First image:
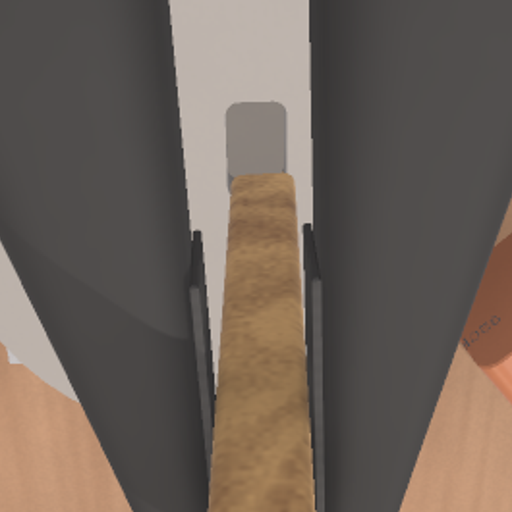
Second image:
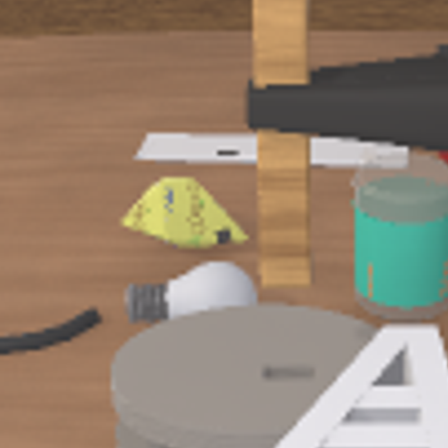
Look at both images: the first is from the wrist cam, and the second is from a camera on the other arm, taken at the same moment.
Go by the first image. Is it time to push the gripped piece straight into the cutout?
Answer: Not yet. Twist the gripped piece 2.1° clockwise, as seen from its back end. Then guide it straight in.
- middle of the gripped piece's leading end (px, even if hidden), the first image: (264, 222)
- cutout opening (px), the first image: (256, 151)
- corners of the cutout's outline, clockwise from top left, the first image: (224, 103), (286, 101), (286, 197), (227, 199)
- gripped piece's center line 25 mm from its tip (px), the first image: (264, 334)
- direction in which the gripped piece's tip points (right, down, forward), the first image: [0.03, -0.59, 0.81]
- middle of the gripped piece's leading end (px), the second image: (286, 285)
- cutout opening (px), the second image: (288, 372)
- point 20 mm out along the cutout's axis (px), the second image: (286, 294)
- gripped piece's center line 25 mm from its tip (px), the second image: (284, 180)
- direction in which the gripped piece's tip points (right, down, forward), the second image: [0.03, 0.91, 0.41]
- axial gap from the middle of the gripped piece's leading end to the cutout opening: 22 mm
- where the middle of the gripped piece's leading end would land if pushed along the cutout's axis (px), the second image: (288, 372)
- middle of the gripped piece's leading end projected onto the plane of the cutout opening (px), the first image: (259, 151)

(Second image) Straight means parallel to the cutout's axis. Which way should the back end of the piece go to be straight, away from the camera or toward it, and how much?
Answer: Toward the camera, 1.9 degrees.
